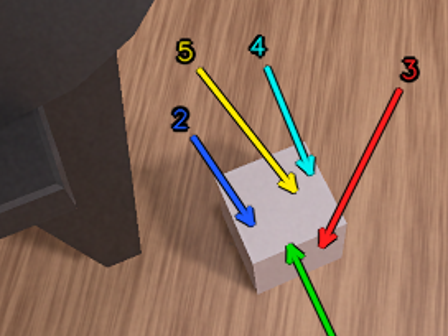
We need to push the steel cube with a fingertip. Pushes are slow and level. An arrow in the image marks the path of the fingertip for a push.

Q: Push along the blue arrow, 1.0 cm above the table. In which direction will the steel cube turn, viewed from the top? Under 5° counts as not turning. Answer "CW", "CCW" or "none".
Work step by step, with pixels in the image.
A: The push goes from (193, 137) to (251, 223).
In the image, it goes mostly down.
The center of mass is at (280, 219).
The push's line passes left of the center of mass.
Pushing down, left of the center of mass, turns it counterclockwise.
Answer: CCW
